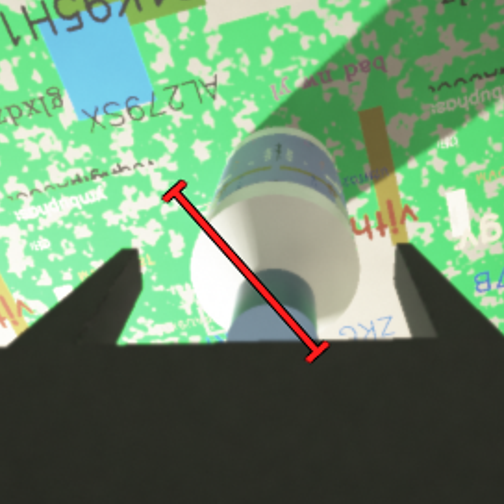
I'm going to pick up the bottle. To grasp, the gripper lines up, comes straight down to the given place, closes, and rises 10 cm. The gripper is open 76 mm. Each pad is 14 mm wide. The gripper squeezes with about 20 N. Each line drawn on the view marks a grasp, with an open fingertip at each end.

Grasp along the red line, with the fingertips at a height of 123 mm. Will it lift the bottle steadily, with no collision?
Yes
